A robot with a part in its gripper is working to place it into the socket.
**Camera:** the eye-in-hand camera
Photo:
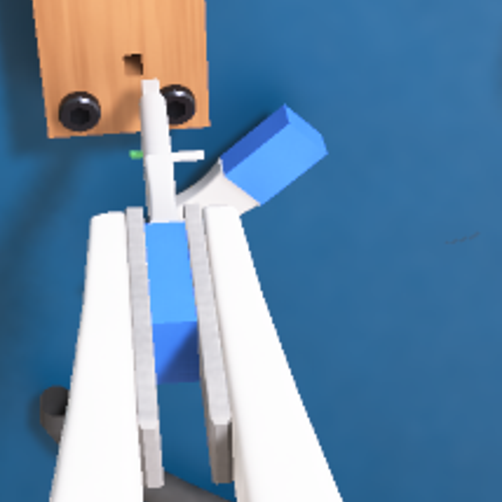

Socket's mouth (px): (133, 65)
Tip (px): (150, 89)
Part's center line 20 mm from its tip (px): (159, 178)
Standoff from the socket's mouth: 4.2 mm
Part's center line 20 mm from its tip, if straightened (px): (159, 179)
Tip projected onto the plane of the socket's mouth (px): (148, 72)
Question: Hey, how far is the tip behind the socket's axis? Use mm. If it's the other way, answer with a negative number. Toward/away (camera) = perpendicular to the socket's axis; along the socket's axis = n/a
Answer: 1.7
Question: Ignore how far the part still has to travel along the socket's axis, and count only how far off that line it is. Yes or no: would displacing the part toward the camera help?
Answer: Yes
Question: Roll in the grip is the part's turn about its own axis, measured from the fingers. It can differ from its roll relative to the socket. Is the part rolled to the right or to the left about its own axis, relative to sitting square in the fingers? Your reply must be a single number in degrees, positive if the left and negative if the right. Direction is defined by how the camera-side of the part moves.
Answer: 0
